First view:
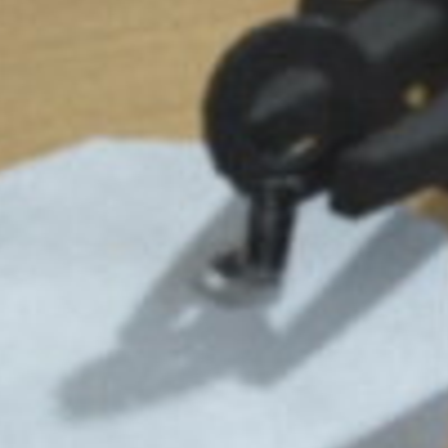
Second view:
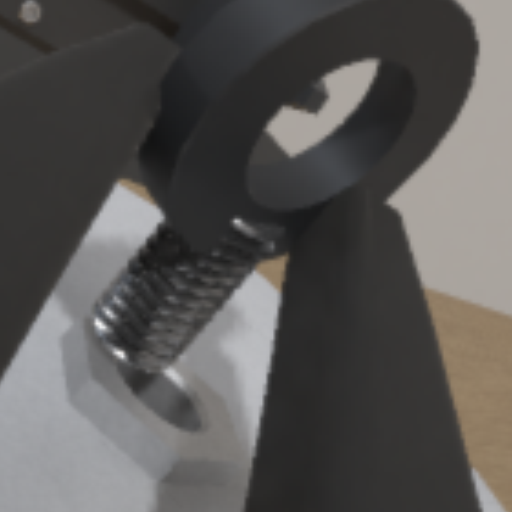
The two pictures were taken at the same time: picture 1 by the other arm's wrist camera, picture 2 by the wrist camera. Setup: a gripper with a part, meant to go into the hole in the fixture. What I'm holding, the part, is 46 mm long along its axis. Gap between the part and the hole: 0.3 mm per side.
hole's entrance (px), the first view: (240, 264)
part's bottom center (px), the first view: (262, 266)
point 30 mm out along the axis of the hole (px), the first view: (244, 121)
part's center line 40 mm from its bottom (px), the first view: (300, 55)
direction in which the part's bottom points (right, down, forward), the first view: [-0.12, 0.79, 0.61]
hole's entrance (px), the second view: (162, 389)
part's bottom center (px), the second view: (130, 337)
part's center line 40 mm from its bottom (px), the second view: (386, 29)
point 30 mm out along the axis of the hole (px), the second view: (362, 166)
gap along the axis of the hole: 2.0 mm
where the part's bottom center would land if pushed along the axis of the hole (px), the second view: (118, 351)
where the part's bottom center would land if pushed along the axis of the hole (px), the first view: (262, 274)

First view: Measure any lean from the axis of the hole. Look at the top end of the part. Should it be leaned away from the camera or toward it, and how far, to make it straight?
Toward the camera, 7 degrees

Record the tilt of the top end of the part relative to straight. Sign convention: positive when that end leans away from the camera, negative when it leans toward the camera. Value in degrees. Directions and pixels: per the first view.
7°

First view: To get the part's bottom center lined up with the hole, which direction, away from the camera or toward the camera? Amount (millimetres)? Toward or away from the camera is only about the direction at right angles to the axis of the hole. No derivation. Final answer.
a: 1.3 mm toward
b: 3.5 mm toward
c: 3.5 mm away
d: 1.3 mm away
c

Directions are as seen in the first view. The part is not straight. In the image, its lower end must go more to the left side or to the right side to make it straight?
right

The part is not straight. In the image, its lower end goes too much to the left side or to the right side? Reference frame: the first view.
left

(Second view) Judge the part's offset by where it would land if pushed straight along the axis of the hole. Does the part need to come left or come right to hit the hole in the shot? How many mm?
Right, 5.7 mm

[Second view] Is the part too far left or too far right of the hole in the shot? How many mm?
Left, 5.7 mm
